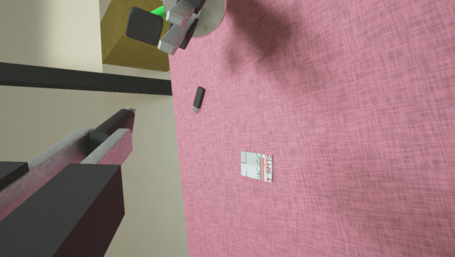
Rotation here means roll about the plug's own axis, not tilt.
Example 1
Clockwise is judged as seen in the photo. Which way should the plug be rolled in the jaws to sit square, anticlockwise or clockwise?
anticlockwise

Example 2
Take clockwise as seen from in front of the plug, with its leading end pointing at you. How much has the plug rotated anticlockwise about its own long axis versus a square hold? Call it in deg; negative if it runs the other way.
12

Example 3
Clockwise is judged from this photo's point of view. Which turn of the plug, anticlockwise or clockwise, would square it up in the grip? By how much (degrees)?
anticlockwise, 12°
